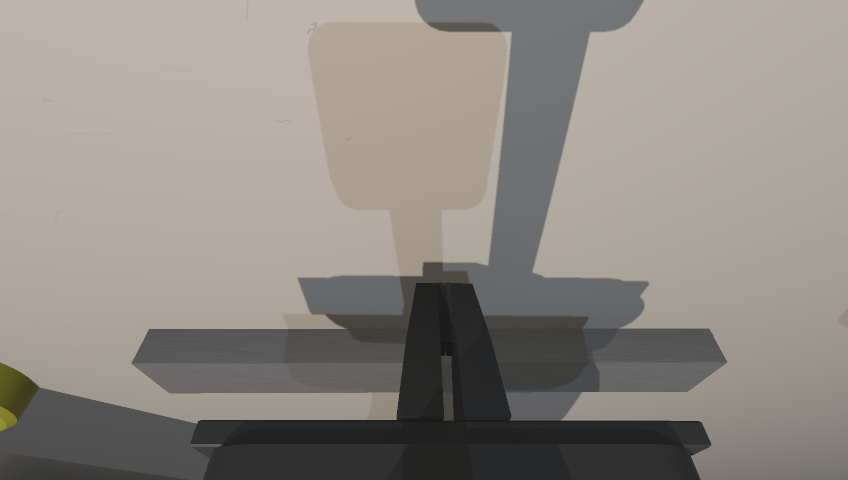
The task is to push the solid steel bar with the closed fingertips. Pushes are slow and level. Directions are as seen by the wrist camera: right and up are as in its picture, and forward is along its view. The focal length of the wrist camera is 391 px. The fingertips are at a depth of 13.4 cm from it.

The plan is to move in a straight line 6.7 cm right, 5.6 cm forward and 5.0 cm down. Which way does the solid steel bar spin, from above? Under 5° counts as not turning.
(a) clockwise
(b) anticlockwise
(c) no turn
a
